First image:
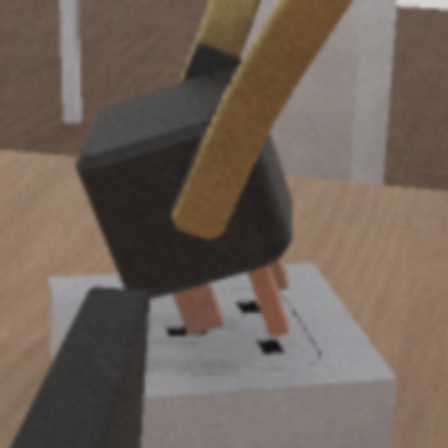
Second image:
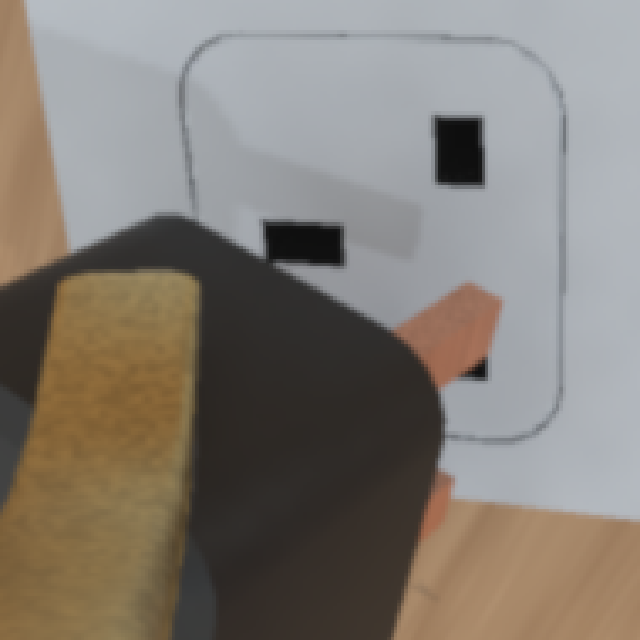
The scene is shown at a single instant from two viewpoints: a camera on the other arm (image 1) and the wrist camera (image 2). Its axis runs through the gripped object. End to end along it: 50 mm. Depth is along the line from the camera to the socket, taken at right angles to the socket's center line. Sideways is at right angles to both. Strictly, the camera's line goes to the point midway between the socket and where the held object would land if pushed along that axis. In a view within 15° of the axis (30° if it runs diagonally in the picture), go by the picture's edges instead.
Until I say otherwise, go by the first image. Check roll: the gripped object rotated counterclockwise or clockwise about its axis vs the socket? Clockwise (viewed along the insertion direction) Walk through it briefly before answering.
Across its leading end, its midline runs from (189, 332) to (289, 305)
Matched to the socket, that would run from (190, 338) to (287, 299)
So it's rolled about 15° clockwise
Final answer: Clockwise
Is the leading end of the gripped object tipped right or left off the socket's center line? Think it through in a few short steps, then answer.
Leading end at (238, 319)
30 mm back along its center line: (194, 196)
If it were straight, that would be at (242, 188)
The difference has a component of 48.2 px left
At about 4.77 px/mm, that's 48.2 / 4.77 = 10.1 mm
Its tail end leans asin(10.1 / 30) = 20° that way, so its leading end points right
Final answer: Right
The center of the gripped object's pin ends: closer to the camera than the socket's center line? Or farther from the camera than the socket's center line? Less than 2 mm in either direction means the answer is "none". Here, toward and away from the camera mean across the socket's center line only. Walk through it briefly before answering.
The first image: leading end at (238, 319), socket at (218, 329)
The second image: leading end at (381, 363), socket at (371, 248)
Let g be the gap along the axis, d the offset away from the first image's camera, and s the offset to the right in the first image
s ≈ 4.4 mm
In the first image it looks 2.3 mm out along the axis: 0.91 g + 0.42 d = 2.3
In the second image it looks 9.2 mm out along the axis: 0.5 g - 0.81 d - 0.31 s = 9.2
Solving: g = 6.7 mm, d = -8.9 mm
Final answer: Closer
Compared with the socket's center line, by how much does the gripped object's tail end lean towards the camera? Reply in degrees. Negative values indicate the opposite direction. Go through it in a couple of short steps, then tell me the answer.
If it were straight, the gripped object would be seen about 66° from end-on
It's seen about 65° from end-on
Its tail end leans 66 - 65 = 1° closer to the camera, so its leading end points farther from the camera
Final answer: 1
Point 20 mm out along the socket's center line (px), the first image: (220, 246)
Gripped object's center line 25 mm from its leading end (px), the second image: (220, 471)
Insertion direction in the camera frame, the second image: [0.32, -0.49, 0.81]
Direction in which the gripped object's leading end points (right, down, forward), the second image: [0.62, -0.39, 0.68]
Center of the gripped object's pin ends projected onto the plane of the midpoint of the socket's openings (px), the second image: (398, 332)
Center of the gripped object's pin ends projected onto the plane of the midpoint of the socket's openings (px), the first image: (238, 346)
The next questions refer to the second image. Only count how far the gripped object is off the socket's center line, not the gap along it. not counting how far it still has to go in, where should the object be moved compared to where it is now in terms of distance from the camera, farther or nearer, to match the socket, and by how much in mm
nearer, 7.1 mm
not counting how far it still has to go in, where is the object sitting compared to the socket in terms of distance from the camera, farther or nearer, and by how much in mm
farther, 7.1 mm
